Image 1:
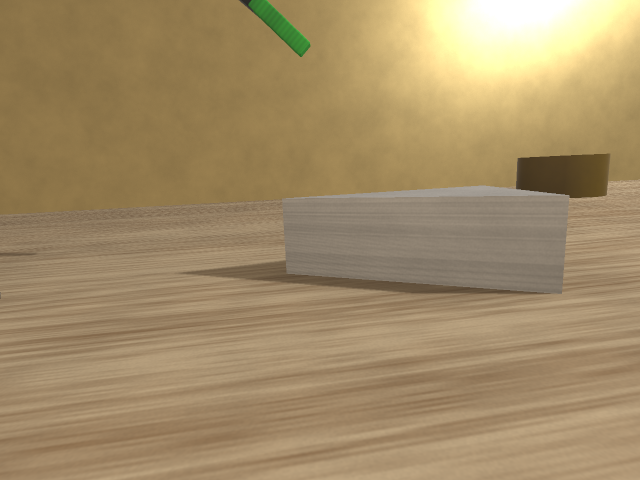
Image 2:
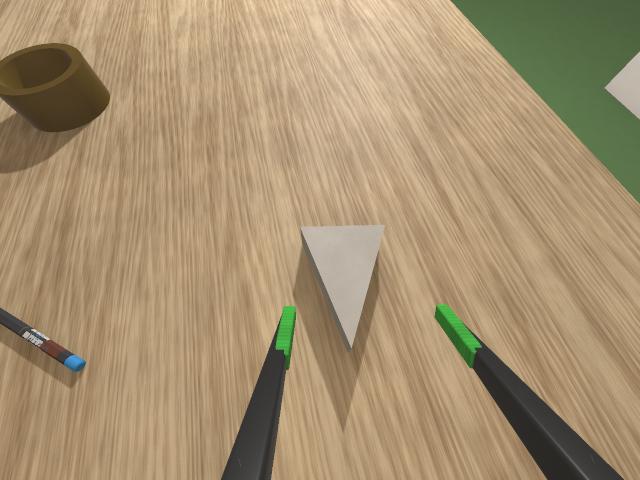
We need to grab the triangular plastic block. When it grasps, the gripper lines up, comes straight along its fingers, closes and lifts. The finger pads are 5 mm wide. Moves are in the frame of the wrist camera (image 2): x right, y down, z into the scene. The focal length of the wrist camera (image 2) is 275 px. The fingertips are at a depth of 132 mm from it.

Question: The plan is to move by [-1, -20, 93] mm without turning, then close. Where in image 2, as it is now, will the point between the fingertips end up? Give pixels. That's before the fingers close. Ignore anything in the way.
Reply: [345, 258]

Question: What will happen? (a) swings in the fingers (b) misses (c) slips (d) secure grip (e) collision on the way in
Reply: d
